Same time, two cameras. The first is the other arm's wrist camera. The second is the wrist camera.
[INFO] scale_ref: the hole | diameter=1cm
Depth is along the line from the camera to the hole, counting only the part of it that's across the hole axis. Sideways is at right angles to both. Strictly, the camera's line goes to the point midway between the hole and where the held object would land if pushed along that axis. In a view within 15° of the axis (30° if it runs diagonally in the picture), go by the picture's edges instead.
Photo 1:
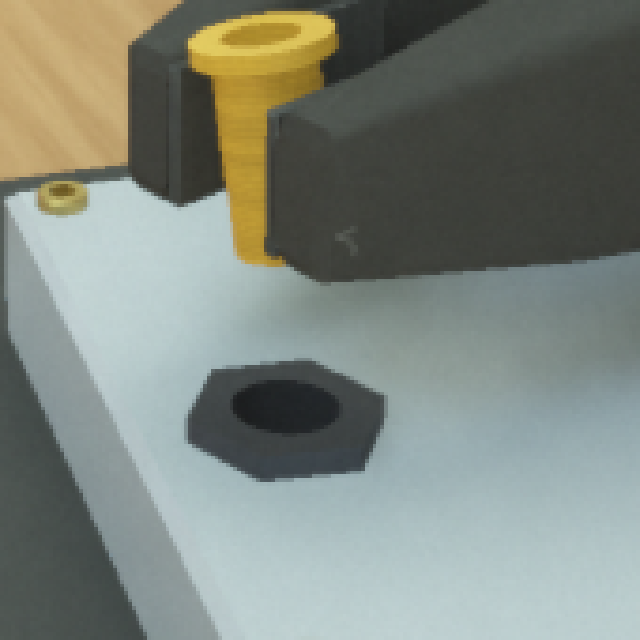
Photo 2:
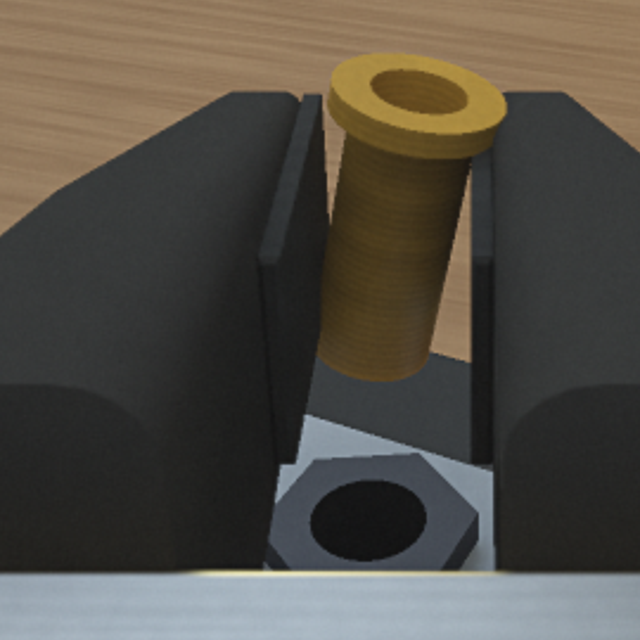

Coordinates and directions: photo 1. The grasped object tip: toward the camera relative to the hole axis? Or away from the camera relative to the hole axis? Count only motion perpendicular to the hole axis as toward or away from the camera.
Away

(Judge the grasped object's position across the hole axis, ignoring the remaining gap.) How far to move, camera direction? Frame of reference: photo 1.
0.8 mm toward the camera.

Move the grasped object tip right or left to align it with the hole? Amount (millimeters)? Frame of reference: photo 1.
0.4 mm right

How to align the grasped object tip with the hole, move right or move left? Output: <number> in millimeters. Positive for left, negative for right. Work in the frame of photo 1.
-0.4

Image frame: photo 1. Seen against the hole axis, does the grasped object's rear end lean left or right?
Left

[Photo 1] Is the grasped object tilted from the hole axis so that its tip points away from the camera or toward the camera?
Toward
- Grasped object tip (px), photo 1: (287, 247)
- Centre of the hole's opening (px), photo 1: (285, 406)
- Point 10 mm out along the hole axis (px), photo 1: (288, 324)
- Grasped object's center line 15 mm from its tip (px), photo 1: (269, 106)
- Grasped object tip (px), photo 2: (370, 344)
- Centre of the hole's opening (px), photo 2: (368, 519)
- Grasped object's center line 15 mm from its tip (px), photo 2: (402, 181)
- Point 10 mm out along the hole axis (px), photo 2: (363, 426)
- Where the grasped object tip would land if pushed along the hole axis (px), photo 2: (378, 521)
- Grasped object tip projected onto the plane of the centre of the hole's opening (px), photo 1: (281, 402)
